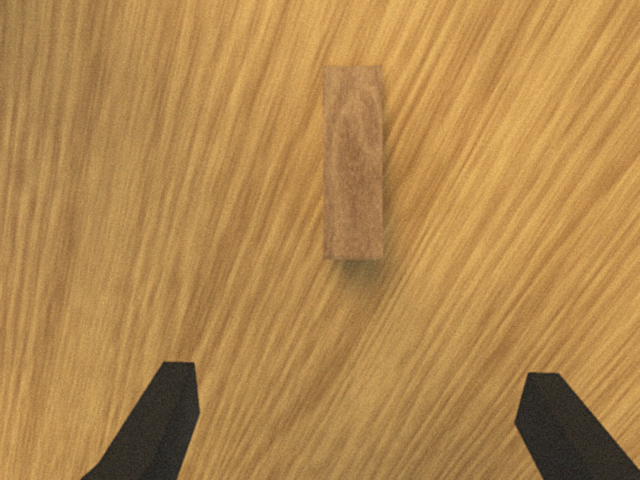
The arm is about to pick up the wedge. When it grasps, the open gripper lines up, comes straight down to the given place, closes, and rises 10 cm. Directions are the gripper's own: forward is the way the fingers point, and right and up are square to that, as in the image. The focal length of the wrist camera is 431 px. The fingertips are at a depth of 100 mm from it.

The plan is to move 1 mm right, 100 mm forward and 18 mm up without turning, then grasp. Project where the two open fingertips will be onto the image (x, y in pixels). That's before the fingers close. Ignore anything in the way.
[260, 190] and [435, 195]

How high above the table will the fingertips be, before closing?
36 mm

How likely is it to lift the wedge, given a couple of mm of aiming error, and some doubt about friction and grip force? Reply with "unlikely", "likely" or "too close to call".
unlikely
